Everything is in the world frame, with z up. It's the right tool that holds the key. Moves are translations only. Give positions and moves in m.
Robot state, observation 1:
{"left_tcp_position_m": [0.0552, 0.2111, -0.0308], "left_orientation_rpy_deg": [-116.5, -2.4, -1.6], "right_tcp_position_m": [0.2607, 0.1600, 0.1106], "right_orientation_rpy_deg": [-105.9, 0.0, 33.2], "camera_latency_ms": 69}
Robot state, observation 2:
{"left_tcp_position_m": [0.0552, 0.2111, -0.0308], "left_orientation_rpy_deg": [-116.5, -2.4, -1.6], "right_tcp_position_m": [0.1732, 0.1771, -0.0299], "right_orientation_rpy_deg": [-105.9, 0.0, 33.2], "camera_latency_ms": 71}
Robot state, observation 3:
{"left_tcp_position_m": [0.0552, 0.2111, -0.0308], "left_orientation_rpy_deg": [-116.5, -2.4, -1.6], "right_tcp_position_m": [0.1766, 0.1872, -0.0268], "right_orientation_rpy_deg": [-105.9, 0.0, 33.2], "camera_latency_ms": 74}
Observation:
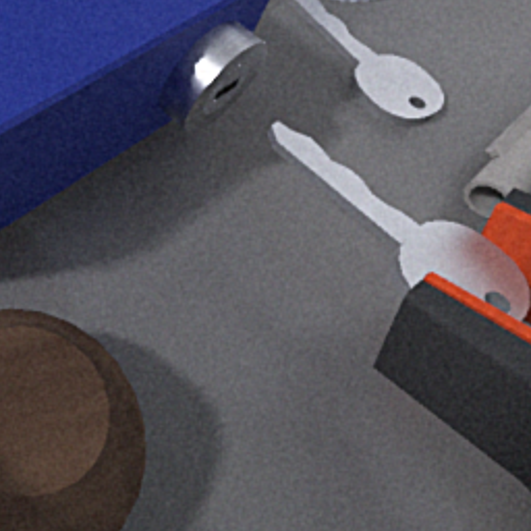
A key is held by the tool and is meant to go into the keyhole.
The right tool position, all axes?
[0.1766, 0.1872, -0.0268]
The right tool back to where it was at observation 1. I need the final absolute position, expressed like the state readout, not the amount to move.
[0.2607, 0.1600, 0.1106]
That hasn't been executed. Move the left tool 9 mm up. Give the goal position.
[0.0552, 0.2111, -0.0218]
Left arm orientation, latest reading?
[-116.5, -2.4, -1.6]
